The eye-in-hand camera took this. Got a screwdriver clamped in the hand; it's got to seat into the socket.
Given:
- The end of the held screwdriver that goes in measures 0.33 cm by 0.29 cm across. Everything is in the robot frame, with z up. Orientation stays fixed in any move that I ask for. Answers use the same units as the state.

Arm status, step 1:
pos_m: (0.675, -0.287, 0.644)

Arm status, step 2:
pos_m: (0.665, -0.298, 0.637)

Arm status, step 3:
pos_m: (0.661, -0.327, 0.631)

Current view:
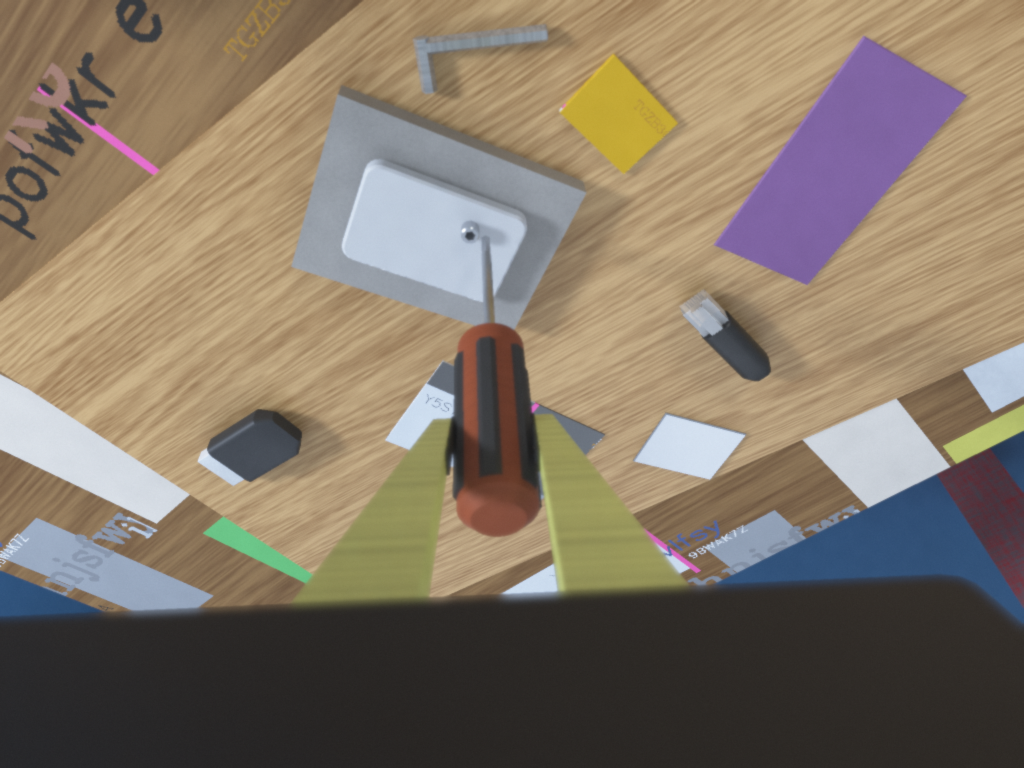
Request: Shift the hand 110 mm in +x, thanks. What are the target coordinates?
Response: (0.771, -0.327, 0.631)
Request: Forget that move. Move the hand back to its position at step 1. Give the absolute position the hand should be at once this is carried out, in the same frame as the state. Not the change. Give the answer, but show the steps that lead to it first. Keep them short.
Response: Now at (0.661, -0.327, 0.631)
Move by (0.014, 0.040, 0.013)
x: 0.661 + 0.014 = 0.675
y: -0.327 + 0.040 = -0.287
z: 0.631 + 0.013 = 0.644
Answer: (0.675, -0.287, 0.644)
